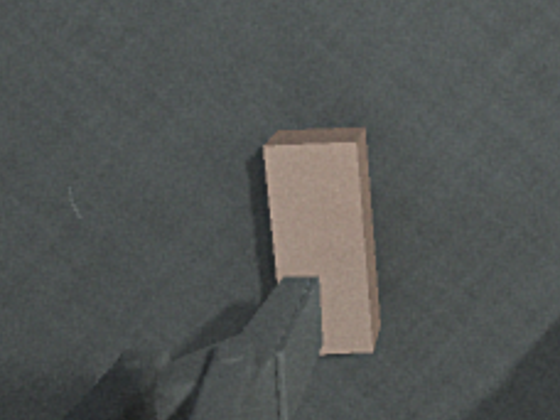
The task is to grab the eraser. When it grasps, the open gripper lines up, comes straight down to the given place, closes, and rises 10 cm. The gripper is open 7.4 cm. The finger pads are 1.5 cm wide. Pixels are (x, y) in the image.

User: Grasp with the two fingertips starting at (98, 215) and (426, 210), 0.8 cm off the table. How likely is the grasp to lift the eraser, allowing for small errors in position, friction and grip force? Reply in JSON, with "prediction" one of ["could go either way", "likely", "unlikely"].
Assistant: {"prediction": "likely"}
